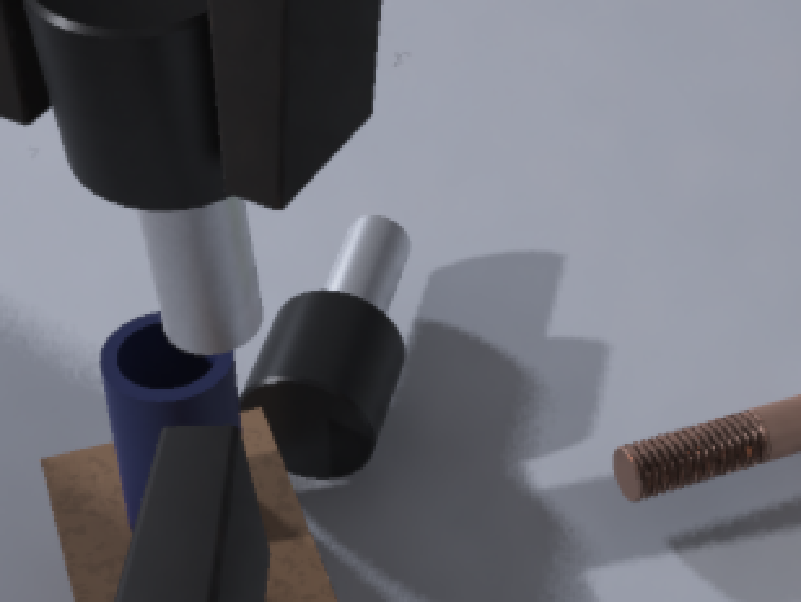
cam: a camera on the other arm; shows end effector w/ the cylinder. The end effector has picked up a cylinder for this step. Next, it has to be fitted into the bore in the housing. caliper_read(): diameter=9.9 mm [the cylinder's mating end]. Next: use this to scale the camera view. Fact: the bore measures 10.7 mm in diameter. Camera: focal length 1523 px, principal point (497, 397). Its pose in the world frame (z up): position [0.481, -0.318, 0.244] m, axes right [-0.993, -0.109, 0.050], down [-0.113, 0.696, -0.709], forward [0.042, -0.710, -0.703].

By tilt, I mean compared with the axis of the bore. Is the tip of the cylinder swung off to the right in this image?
Yes.
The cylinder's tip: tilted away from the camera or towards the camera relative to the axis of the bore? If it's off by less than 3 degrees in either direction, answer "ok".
away
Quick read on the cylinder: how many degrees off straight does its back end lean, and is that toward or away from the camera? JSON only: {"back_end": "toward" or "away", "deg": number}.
{"back_end": "toward", "deg": 4}
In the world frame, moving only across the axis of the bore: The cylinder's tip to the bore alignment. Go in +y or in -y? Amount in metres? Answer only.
0.0053 m -y
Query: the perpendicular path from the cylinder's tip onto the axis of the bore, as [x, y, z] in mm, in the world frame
[7.4, -5.3, 0.0]
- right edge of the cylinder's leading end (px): (251, 321)
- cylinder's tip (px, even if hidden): (215, 326)
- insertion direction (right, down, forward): [-0.05, 0.71, 0.70]
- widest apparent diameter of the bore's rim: 102 px
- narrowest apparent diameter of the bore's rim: 67 px
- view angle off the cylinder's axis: 44 degrees
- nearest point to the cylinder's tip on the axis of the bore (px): (157, 284)
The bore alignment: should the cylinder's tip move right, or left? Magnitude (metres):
0.0052 m left
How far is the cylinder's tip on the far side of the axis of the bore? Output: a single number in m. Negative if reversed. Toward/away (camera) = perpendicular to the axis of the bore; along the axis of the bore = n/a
-0.0074
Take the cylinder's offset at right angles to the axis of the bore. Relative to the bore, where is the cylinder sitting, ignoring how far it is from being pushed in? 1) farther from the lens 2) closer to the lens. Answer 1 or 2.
2
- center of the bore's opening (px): (167, 354)
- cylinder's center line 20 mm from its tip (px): (185, 176)
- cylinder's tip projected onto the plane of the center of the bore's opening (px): (222, 396)
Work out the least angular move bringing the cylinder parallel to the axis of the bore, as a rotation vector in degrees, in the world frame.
[5, -2, 0]
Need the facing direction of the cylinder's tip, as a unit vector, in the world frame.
[-0.04, -0.09, -1.00]
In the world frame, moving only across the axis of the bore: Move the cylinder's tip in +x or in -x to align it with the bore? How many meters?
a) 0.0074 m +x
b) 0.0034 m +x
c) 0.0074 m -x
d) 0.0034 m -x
a
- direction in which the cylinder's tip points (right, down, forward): [0.00, 0.65, 0.76]
